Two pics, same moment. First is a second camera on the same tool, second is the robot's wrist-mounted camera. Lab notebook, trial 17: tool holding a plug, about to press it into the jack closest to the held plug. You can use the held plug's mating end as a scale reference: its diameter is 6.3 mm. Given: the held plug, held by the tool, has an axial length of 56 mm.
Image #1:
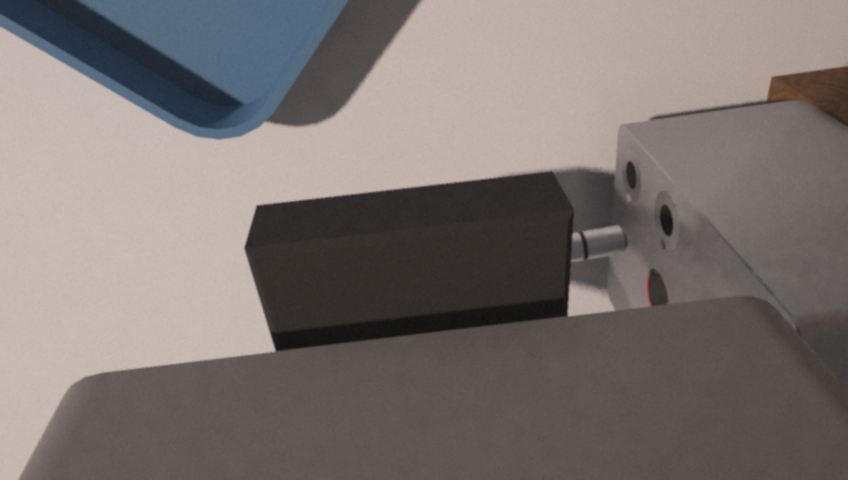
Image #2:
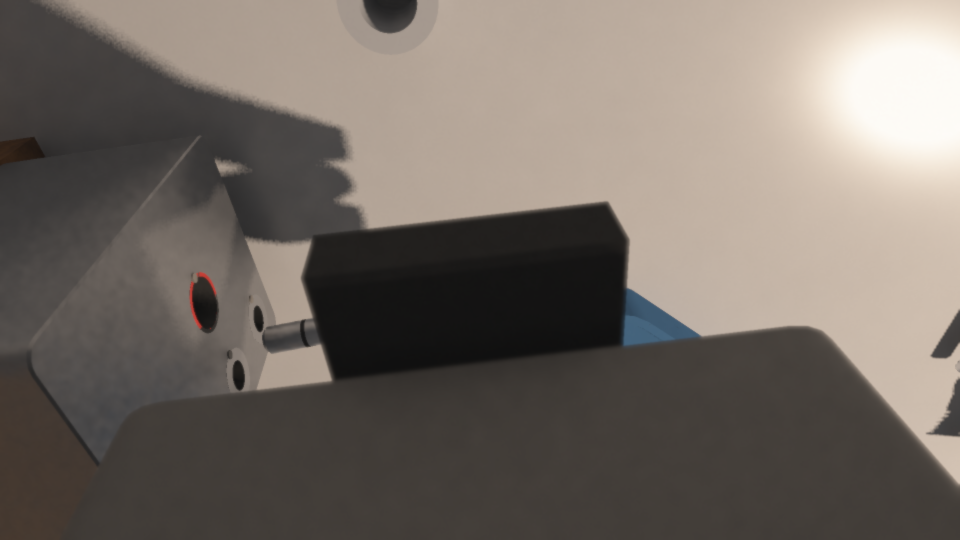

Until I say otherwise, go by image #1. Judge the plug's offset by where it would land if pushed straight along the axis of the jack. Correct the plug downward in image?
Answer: No
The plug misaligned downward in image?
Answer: Yes
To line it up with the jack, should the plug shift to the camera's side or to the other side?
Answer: the camera's side
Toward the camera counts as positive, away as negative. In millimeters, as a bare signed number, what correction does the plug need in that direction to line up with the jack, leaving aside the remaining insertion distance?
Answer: 6
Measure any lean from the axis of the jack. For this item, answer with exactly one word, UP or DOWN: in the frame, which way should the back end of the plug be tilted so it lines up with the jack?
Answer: UP
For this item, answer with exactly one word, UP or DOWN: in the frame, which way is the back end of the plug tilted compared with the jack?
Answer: DOWN
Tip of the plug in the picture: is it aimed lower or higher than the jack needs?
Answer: higher
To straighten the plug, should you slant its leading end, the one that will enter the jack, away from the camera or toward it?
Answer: away
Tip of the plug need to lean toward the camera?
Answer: No
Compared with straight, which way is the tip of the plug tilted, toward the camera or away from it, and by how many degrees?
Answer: Toward the camera, 2°
